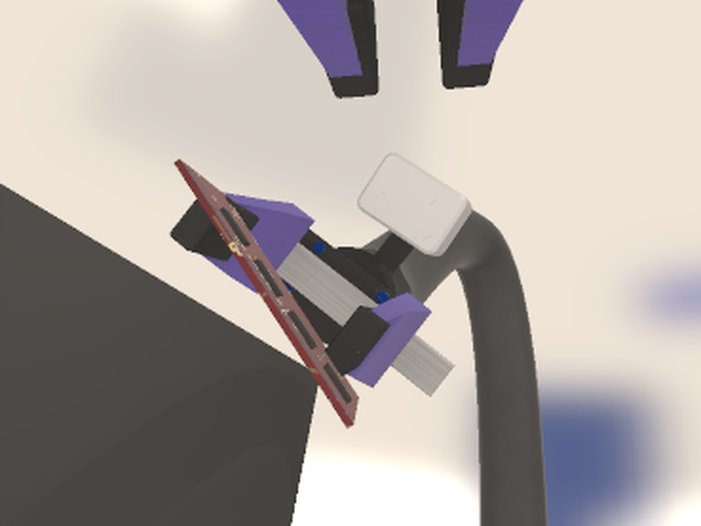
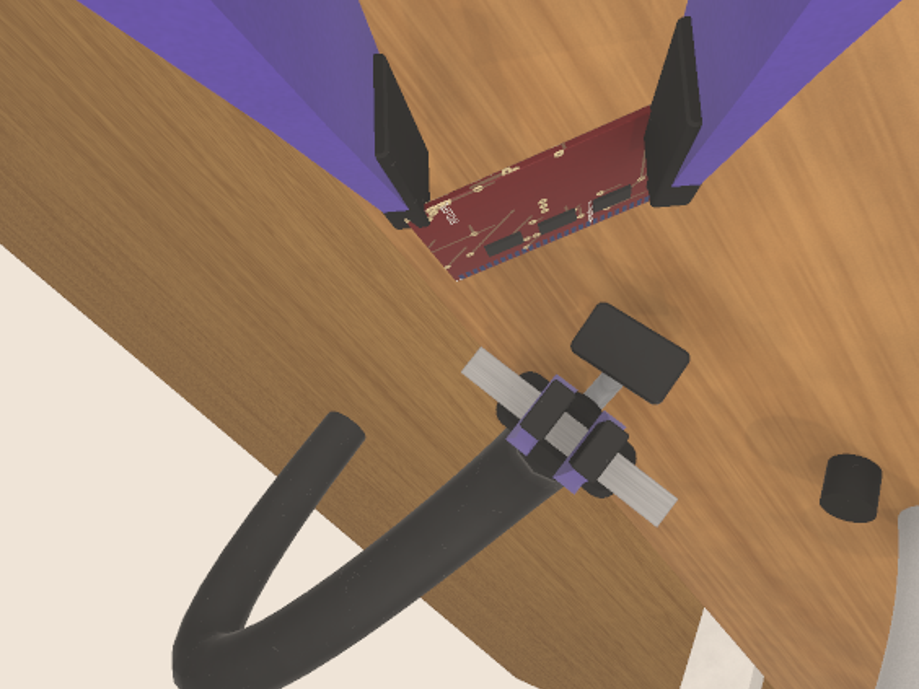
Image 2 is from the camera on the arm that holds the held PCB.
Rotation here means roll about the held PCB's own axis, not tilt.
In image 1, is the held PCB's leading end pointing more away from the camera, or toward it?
toward
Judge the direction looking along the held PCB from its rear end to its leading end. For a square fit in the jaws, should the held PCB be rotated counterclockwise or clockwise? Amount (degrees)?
18 degrees clockwise
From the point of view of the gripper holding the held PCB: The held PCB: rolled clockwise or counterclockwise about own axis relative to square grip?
counterclockwise
